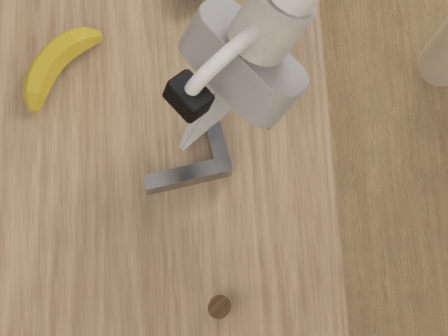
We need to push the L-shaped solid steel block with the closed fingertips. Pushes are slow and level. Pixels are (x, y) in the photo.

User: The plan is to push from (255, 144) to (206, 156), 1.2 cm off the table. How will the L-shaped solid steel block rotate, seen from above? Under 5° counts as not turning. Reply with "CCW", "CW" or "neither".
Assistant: neither
